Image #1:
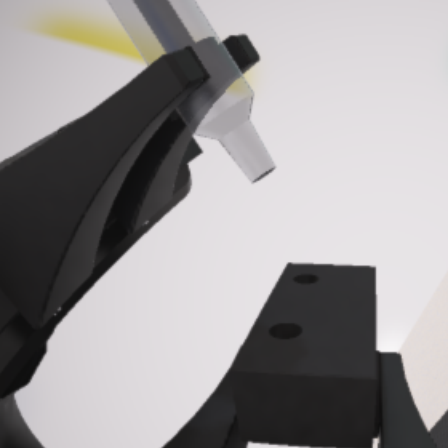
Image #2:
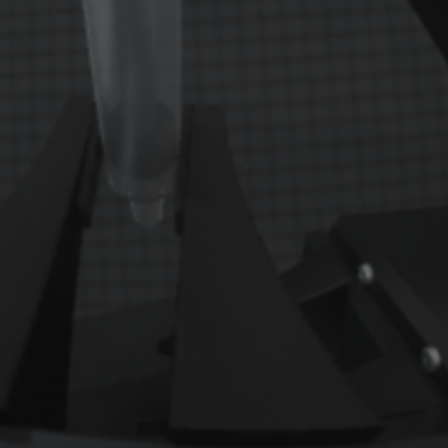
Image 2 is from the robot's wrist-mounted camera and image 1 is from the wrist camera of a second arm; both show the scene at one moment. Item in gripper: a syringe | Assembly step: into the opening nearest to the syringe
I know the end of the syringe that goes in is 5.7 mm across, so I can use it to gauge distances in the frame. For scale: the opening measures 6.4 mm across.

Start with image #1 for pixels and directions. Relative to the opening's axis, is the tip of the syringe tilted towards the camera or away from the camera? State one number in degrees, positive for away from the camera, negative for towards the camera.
2
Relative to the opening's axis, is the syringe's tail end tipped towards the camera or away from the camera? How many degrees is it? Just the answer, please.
2° towards
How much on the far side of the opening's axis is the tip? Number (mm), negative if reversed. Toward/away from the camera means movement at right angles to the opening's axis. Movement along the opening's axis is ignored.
-3
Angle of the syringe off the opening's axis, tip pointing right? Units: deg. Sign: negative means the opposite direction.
32
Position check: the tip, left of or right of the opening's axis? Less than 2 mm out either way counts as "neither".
left
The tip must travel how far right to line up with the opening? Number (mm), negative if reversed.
3
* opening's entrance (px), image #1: (285, 330)
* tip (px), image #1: (264, 175)
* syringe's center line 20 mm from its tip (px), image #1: (195, 69)
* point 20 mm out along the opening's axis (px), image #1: (281, 224)
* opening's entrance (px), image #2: (173, 344)
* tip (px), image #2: (148, 214)
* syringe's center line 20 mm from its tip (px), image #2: (141, 136)
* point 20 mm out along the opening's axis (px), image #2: (142, 257)
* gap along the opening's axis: 29 mm
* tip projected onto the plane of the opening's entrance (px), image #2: (191, 346)
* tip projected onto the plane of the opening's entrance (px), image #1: (270, 338)
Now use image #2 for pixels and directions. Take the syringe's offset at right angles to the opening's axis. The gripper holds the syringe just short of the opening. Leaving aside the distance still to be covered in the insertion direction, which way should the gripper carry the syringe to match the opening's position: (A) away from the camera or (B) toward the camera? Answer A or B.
A
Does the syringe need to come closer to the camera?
No.
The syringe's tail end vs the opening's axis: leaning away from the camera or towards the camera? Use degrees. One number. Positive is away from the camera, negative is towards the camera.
-32
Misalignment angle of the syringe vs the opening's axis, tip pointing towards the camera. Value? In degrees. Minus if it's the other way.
-32
